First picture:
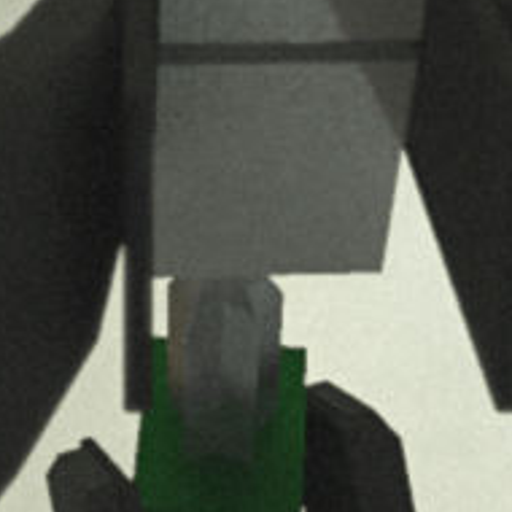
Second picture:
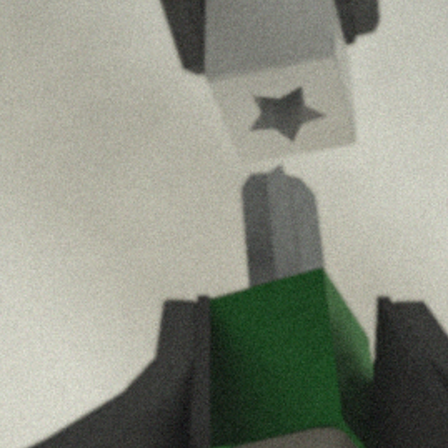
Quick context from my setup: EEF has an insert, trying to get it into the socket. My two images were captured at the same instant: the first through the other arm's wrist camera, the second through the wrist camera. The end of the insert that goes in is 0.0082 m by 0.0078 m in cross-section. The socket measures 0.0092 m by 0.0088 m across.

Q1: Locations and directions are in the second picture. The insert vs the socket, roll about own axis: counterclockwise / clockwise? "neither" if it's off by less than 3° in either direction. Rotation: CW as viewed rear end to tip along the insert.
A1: counterclockwise
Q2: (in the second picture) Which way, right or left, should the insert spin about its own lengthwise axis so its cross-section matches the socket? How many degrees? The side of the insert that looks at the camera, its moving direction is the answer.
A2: 8° right
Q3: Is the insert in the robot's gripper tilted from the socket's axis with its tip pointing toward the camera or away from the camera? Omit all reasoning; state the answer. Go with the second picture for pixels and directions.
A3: toward
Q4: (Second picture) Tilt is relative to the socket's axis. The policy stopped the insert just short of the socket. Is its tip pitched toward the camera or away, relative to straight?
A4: Its tip is pitched toward the camera.
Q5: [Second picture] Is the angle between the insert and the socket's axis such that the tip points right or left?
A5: left
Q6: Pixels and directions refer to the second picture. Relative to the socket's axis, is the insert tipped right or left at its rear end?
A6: right
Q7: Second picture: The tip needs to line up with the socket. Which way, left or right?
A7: right
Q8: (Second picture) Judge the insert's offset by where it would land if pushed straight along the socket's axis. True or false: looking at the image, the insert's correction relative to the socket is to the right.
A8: True
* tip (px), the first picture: (224, 281)
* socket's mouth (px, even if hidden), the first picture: (255, 189)
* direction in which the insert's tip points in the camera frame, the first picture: [-0.02, -0.76, -0.65]
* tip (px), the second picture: (273, 180)
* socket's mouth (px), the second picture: (284, 114)
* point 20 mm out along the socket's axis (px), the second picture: (291, 258)
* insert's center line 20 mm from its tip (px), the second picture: (289, 341)
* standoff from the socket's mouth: 9.3 mm
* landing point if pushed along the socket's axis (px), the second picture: (271, 117)
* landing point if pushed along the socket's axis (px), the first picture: (231, 189)
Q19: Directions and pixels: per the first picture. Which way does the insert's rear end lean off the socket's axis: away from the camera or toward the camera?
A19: away
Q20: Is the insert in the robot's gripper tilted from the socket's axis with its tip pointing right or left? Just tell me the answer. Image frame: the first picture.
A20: left
